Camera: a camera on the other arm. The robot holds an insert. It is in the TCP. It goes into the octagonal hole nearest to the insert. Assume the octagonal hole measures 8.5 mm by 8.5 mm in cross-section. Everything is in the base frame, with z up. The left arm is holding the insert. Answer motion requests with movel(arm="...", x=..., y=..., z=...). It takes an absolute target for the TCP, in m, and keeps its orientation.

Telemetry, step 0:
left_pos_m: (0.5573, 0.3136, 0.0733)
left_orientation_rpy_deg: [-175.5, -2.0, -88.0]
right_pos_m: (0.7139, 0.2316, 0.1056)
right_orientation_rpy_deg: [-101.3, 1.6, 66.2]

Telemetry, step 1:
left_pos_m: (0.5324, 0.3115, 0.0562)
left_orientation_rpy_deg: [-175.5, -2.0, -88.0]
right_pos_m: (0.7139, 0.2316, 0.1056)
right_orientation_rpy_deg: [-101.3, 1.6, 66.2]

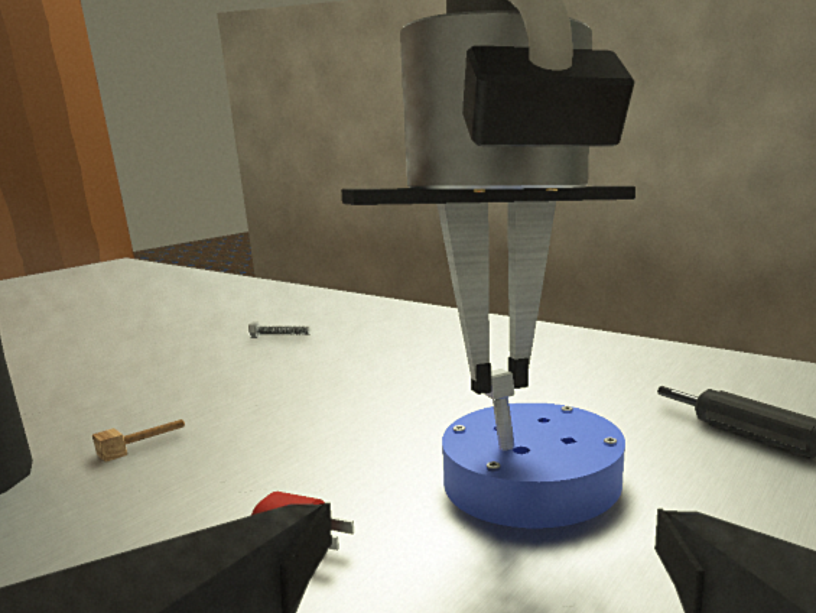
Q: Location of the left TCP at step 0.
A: (0.5573, 0.3136, 0.0733)

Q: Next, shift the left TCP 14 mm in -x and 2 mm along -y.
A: movel(arm="left", x=0.5184, y=0.3095, z=0.0562)
